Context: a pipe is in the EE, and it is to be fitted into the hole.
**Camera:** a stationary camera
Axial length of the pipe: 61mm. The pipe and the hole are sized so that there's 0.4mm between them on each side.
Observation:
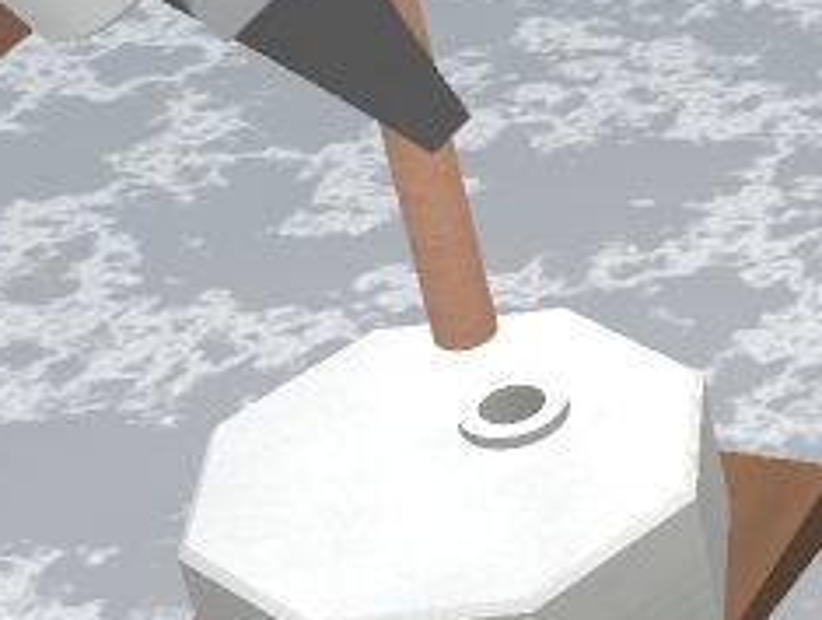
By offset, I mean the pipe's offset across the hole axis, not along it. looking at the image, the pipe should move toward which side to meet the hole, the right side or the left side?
the right side
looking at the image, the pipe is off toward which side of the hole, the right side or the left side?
the left side
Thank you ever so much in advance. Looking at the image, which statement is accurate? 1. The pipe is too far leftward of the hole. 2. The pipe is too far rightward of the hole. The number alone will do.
1
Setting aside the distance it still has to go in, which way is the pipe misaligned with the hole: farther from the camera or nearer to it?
Nearer
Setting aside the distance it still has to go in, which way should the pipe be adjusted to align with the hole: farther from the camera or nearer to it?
Farther
